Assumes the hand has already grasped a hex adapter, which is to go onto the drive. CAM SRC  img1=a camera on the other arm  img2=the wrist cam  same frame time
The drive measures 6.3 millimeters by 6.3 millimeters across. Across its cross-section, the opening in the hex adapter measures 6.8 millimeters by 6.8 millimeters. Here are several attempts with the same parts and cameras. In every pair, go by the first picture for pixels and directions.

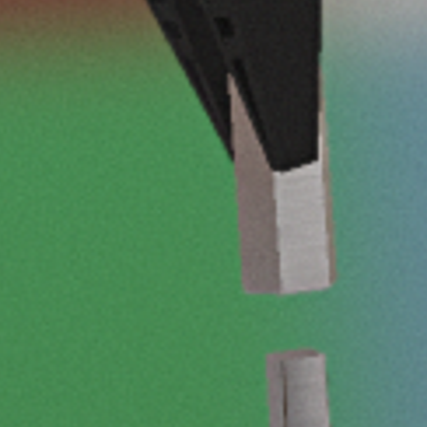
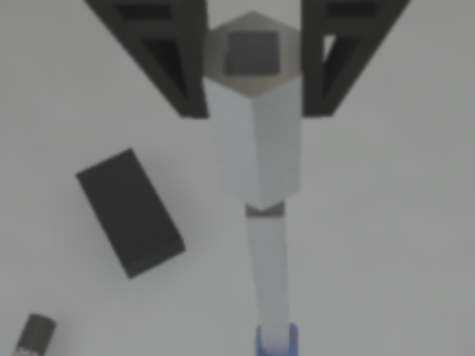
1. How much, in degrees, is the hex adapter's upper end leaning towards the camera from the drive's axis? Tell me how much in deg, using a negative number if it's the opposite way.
0.0
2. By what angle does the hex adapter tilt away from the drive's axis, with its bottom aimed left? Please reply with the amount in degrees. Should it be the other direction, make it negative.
-0.1
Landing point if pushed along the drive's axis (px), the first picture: x=295, y=354
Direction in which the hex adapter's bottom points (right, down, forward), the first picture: [0.07, 0.99, -0.13]

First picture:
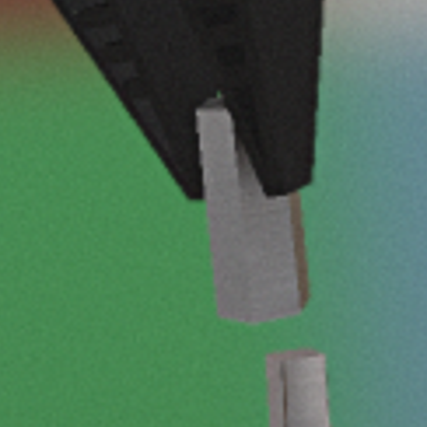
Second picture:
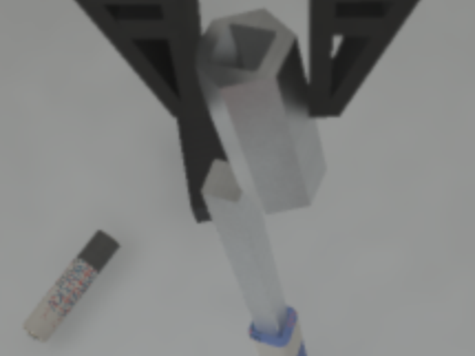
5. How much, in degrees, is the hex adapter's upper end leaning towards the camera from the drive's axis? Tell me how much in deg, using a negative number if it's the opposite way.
7.9
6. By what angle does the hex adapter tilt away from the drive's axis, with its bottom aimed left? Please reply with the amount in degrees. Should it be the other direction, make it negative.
-2.2
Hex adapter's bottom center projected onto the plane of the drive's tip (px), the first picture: x=266, y=343
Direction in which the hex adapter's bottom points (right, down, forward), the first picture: [0.10, 0.99, 0.01]
